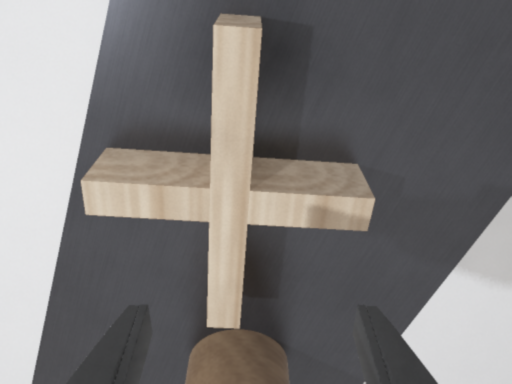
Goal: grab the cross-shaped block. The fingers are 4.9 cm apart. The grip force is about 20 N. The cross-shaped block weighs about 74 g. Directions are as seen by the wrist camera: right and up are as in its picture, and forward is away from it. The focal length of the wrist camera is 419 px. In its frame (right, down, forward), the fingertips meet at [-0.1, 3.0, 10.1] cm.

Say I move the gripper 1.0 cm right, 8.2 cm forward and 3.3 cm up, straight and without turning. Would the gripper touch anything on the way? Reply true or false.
true

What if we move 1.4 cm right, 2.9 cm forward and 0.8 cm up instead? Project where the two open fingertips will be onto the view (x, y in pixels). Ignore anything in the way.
[219, 264] and [377, 264]

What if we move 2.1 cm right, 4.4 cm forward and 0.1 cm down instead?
[244, 283] and [386, 284]

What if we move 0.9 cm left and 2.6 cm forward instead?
[142, 292] and [304, 292]

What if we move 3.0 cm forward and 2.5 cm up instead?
[175, 208] and [331, 209]
